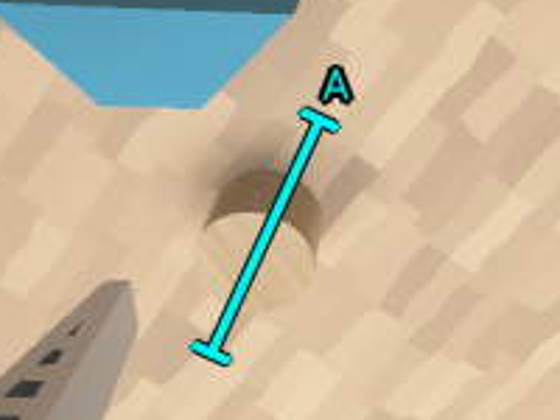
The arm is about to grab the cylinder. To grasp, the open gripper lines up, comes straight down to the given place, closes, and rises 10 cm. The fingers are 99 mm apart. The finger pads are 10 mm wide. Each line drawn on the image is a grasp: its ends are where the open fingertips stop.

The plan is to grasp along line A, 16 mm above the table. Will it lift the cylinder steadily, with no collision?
Yes
